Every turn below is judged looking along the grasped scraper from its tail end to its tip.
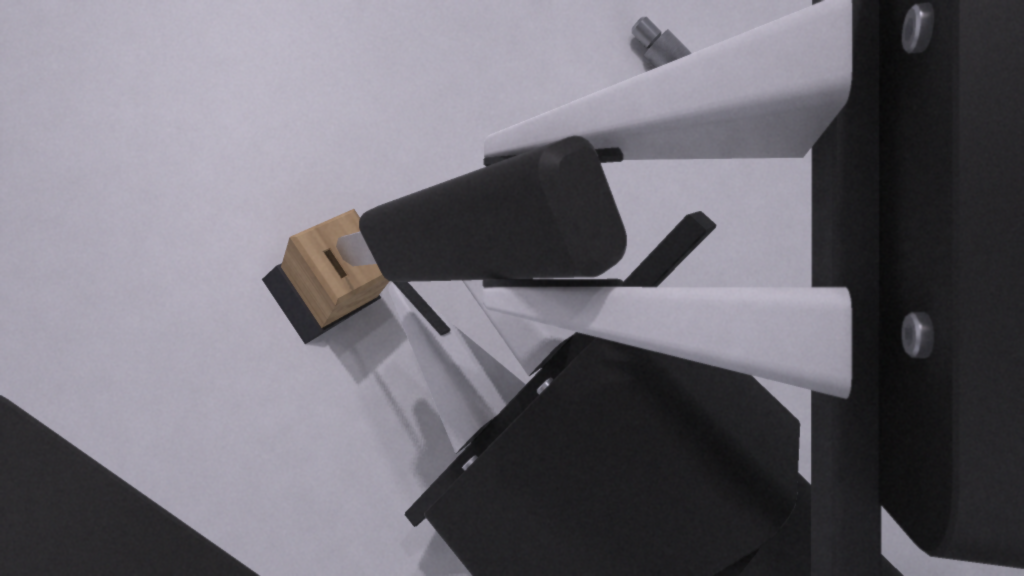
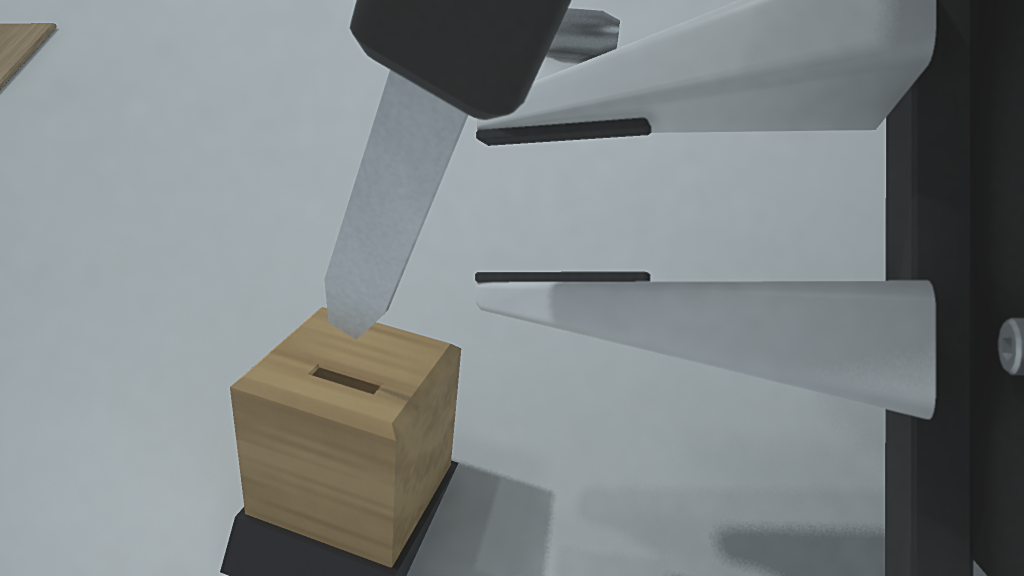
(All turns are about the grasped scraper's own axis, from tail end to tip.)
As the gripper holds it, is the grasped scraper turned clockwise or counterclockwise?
Counterclockwise
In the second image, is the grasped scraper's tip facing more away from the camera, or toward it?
Away
